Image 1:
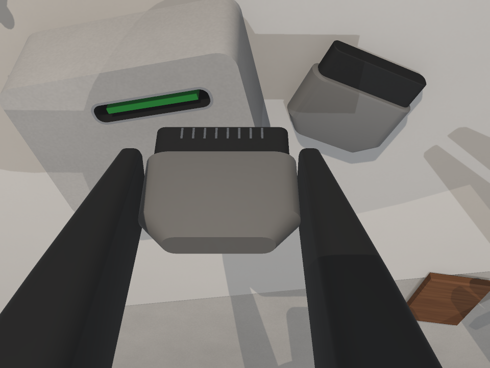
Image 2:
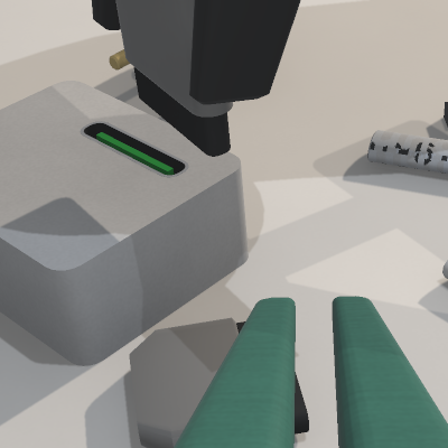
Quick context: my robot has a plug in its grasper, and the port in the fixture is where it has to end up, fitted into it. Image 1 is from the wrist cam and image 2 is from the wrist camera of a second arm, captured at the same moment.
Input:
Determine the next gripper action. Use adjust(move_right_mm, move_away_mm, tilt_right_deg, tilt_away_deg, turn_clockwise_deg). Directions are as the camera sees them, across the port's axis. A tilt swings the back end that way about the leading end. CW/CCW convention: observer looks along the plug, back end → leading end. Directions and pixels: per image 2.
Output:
adjust(-11.4, 16.0, 1, 2, -13)
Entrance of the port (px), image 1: (151, 106)
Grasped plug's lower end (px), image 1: (222, 134)
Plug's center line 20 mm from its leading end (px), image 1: (220, 200)
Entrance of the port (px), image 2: (133, 148)
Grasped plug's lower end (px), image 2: (183, 121)
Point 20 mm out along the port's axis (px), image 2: (119, 66)
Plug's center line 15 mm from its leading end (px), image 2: (174, 55)
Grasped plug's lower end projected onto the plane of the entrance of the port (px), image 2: (190, 179)
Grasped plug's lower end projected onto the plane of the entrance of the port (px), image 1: (225, 96)
